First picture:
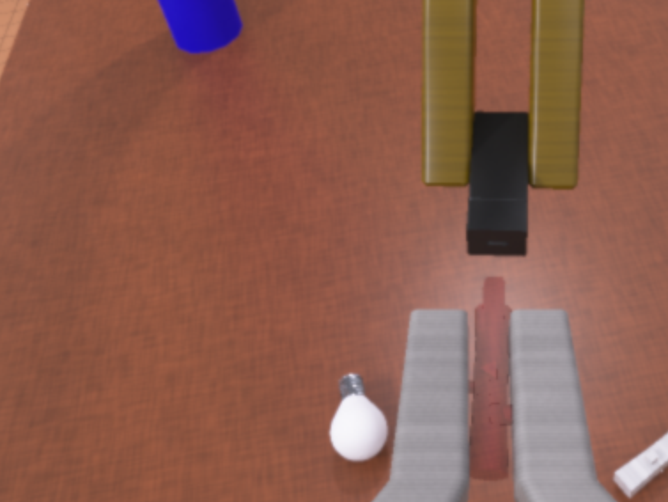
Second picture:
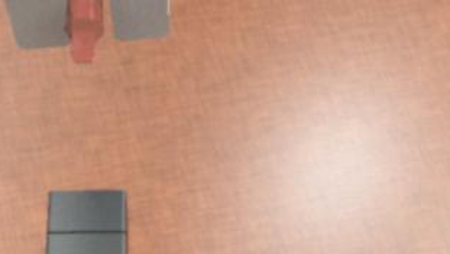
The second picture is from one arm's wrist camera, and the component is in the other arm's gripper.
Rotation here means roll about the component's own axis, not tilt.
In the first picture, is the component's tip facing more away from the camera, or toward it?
away
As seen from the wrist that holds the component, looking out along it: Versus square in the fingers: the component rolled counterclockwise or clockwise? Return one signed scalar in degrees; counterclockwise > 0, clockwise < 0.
2
